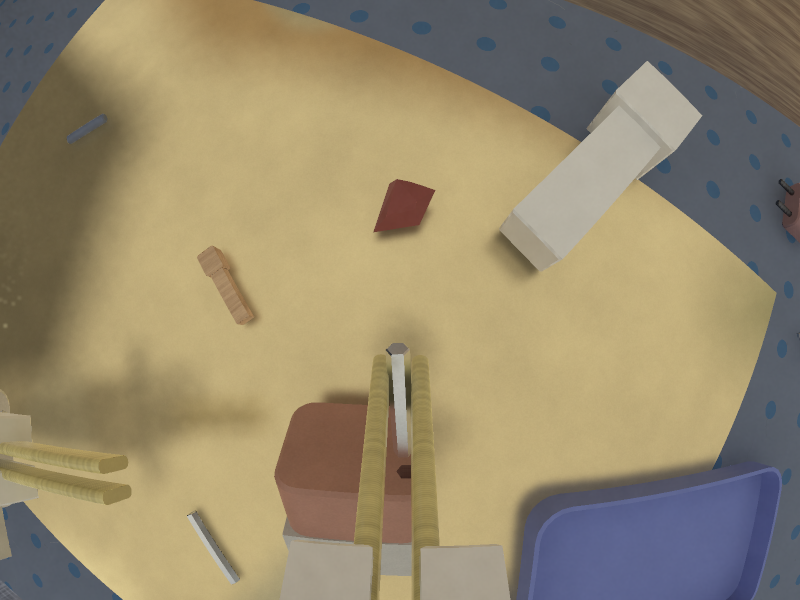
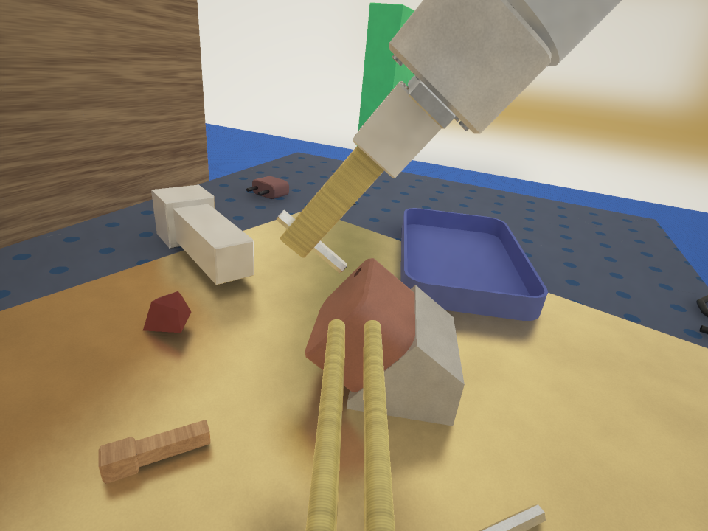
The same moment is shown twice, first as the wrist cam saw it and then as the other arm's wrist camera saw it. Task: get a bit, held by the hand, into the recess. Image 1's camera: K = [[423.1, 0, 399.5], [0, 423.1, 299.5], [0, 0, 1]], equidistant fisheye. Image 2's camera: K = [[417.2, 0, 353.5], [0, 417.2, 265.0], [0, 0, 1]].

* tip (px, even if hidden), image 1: (403, 451)
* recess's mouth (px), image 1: (406, 471)
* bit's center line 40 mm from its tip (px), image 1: (398, 365)
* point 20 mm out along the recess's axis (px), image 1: (408, 434)
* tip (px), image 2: (343, 268)
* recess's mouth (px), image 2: (357, 272)
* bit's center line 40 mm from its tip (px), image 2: (288, 222)
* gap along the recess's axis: 7.5 mm
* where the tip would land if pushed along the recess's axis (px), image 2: (353, 277)
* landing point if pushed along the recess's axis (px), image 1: (403, 464)
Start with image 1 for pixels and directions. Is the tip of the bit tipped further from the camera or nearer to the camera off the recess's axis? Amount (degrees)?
further, 3°
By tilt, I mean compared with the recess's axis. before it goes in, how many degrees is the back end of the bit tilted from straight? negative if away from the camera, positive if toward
+3°
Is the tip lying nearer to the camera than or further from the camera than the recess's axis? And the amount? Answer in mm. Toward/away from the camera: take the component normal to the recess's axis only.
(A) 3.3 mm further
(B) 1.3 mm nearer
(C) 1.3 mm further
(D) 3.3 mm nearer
A
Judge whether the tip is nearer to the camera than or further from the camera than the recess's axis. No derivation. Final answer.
further
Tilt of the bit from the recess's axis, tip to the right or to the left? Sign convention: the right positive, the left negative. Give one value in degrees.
+3
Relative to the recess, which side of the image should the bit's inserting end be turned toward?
Left
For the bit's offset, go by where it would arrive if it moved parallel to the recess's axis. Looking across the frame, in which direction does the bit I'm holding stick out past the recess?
To the left.
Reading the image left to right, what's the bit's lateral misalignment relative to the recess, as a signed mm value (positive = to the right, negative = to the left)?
-1.3 mm
